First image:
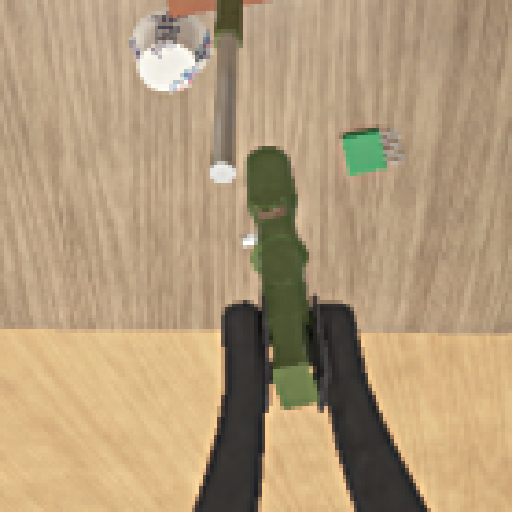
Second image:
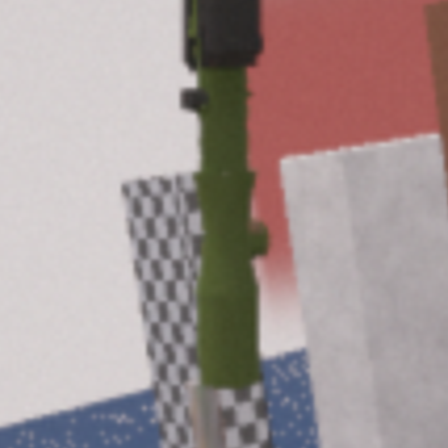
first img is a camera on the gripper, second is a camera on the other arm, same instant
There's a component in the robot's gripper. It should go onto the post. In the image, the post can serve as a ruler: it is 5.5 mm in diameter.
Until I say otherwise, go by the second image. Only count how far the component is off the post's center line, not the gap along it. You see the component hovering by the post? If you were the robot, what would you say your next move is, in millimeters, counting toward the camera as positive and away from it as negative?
-8.9 mm
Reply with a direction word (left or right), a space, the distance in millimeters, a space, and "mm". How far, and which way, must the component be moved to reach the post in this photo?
left 4.7 mm
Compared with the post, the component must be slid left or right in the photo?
Left
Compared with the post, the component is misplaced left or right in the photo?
Right
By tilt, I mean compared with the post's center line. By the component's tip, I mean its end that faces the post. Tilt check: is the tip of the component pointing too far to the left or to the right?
left
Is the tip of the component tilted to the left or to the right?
The tip is tilted to the left.
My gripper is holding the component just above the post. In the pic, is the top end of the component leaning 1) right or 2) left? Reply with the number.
1
